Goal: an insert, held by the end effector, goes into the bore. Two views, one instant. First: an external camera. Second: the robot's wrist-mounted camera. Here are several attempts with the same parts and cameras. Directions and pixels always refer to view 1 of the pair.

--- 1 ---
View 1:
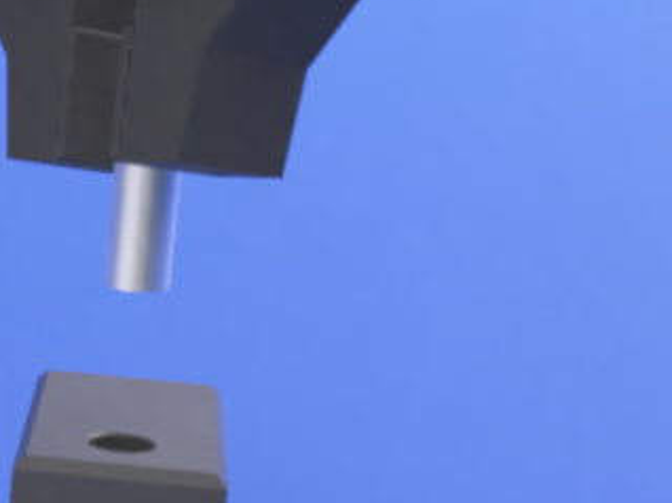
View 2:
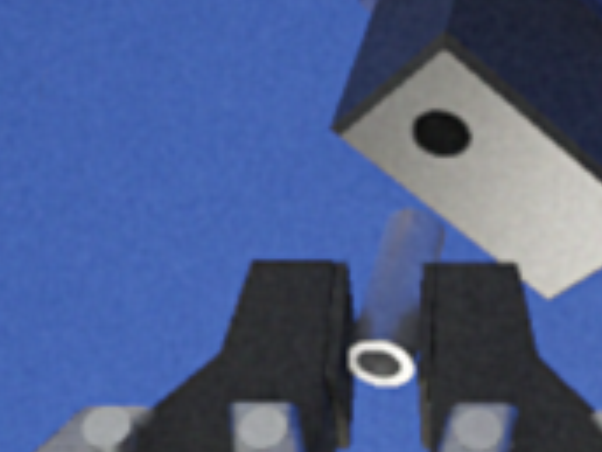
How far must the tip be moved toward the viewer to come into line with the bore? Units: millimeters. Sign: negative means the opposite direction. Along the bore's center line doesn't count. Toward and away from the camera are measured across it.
+0.1
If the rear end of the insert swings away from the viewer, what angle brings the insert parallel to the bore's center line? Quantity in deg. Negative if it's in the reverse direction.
0.0
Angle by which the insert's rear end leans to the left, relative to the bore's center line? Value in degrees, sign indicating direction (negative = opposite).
-0.3
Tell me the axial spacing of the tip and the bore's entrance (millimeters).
19.0

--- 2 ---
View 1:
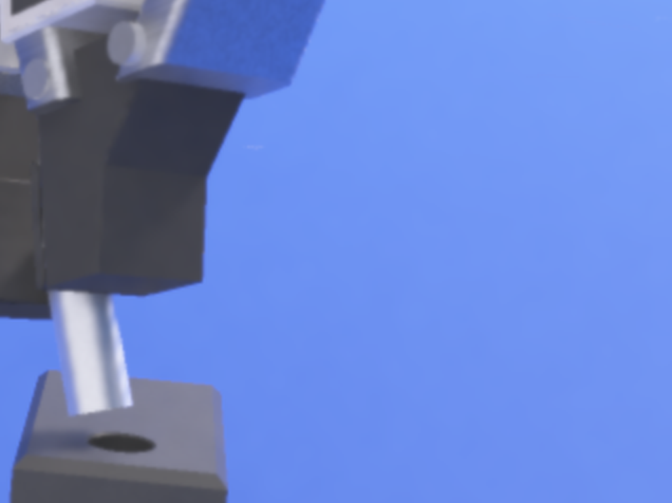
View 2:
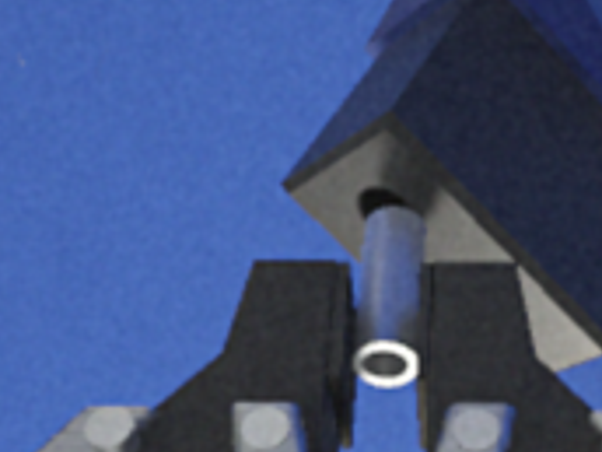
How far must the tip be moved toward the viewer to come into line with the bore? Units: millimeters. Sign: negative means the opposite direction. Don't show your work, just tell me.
+1.6
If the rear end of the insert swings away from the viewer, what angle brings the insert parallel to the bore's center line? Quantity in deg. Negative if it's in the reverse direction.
-15.9
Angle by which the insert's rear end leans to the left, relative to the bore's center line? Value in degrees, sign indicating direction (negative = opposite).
+14.9
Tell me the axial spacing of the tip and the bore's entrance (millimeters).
3.2

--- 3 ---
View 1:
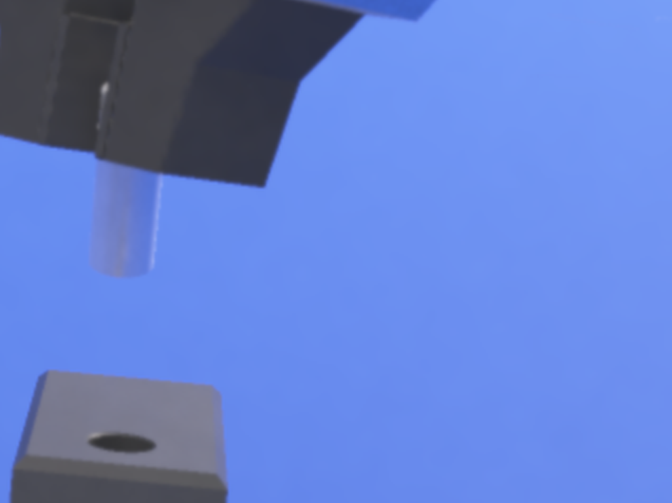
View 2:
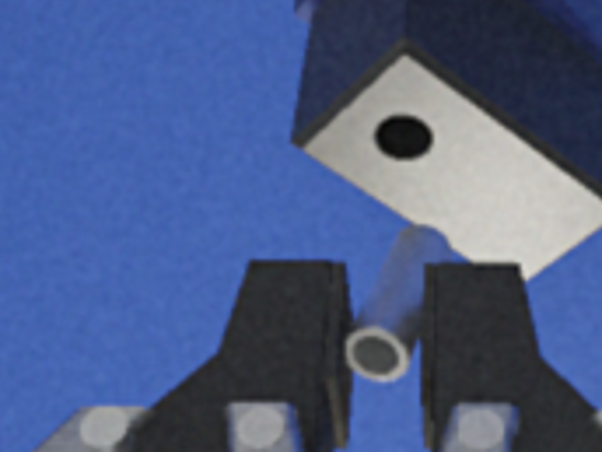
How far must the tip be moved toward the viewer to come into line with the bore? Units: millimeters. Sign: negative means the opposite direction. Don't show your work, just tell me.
+2.9
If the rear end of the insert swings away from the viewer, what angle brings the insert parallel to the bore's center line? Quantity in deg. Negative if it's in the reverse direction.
+16.2
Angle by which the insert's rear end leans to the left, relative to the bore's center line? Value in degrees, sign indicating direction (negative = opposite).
+0.2
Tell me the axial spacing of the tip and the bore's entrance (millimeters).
21.0

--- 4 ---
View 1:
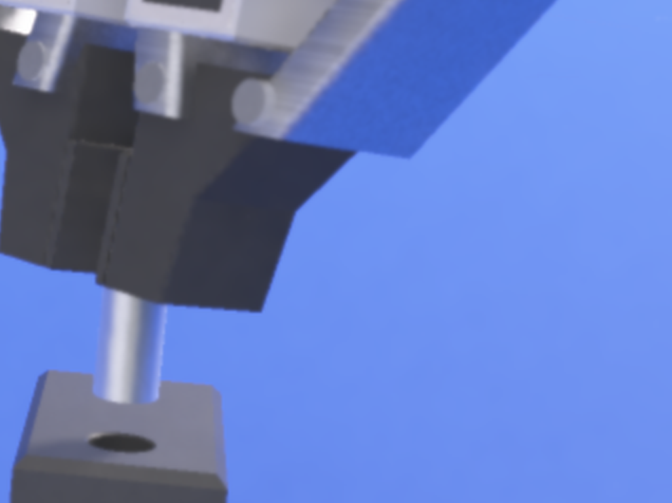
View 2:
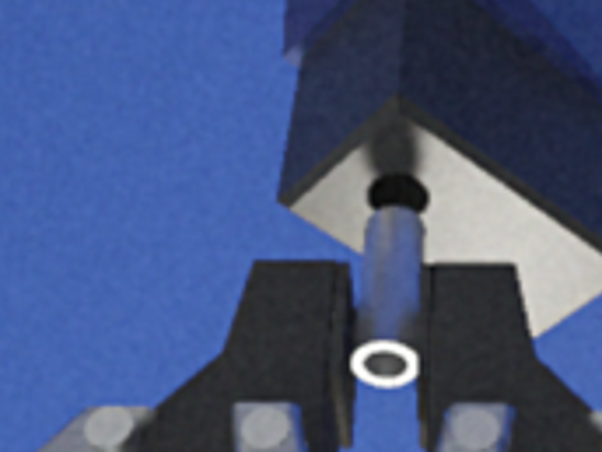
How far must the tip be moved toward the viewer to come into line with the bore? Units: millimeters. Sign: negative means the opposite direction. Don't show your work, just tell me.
0.0
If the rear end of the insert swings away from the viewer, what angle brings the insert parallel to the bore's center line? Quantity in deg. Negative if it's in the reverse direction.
0.0
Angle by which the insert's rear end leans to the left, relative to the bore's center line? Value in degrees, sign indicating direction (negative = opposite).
0.0
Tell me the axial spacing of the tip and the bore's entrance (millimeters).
5.9
